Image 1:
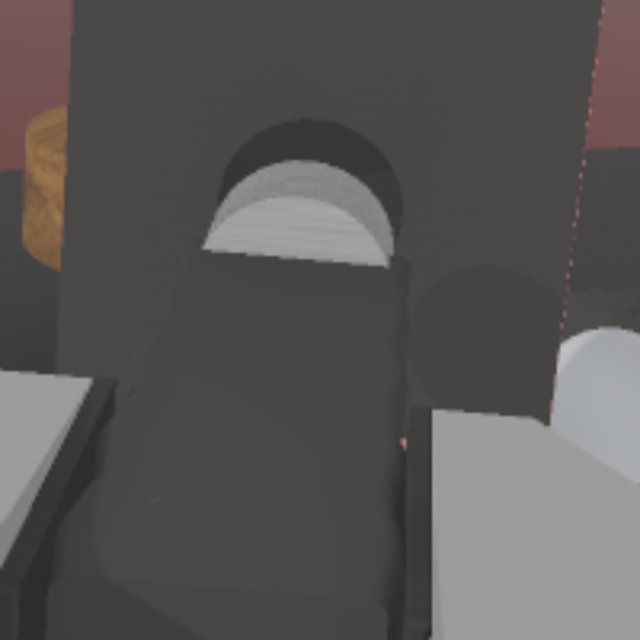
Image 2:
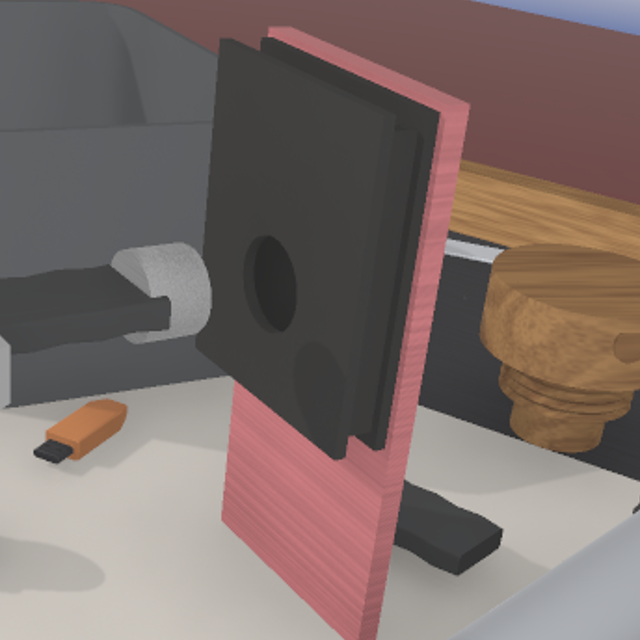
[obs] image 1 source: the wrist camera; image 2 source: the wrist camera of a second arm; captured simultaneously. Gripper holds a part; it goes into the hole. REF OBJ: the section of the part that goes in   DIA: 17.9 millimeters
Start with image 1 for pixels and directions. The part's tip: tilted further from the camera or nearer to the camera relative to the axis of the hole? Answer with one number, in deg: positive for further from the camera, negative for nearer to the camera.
0

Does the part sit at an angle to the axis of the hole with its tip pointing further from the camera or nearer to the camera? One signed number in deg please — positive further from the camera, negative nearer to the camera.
0

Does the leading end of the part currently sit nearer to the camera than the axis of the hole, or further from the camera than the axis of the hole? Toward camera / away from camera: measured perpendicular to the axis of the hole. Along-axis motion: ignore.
nearer

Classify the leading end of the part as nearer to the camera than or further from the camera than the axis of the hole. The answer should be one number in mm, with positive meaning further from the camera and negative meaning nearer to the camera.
-2
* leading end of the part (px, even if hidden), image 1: x=302, y=246
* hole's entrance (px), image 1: x=310, y=209
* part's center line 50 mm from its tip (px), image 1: x=252, y=473
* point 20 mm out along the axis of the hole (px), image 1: x=296, y=267
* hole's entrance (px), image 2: x=269, y=284
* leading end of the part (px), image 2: x=189, y=288
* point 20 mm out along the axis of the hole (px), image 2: x=183, y=297
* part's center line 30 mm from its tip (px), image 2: x=46, y=309
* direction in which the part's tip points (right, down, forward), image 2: [0.83, -0.20, 0.52]
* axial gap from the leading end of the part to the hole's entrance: 19 mm
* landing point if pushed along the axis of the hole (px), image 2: x=271, y=276
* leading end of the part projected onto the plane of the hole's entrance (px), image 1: x=315, y=192
